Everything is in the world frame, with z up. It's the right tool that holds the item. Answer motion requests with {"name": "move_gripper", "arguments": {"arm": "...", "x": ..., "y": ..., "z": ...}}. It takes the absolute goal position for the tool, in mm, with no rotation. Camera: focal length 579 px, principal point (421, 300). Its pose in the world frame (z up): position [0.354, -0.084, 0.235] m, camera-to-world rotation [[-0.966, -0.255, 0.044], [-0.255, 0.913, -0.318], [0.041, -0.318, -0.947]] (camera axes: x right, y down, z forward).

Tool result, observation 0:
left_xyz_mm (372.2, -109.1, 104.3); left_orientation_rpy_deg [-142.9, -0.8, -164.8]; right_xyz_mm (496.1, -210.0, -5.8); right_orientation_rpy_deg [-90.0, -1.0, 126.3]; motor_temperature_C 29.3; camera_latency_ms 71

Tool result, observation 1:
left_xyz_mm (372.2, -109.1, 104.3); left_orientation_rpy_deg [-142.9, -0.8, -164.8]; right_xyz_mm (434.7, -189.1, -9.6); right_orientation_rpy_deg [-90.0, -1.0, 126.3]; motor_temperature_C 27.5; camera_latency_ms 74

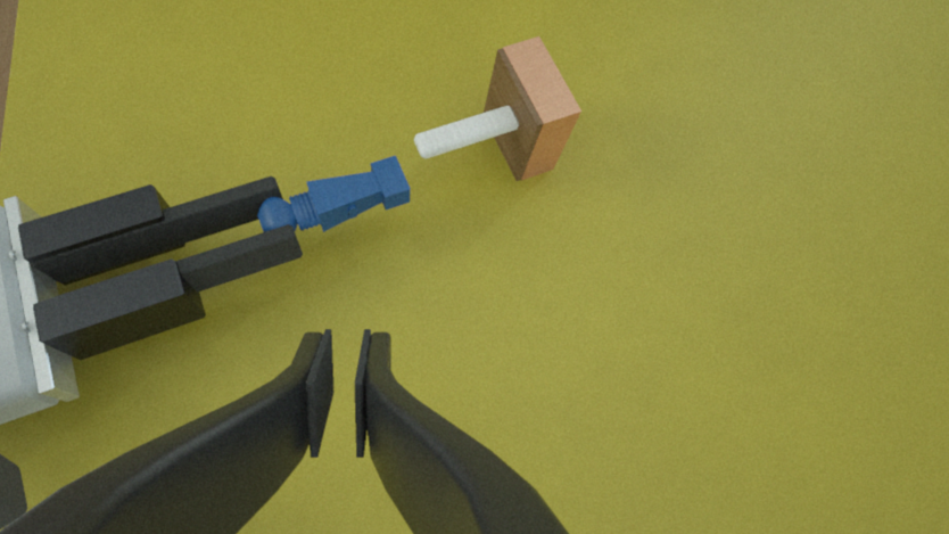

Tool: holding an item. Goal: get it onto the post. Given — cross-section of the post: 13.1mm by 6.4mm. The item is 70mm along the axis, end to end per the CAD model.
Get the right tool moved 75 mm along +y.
{"name": "move_gripper", "arguments": {"arm": "right", "x": 434.7, "y": -114.1, "z": -9.6}}
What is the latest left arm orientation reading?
[-142.9, -0.8, -164.8]
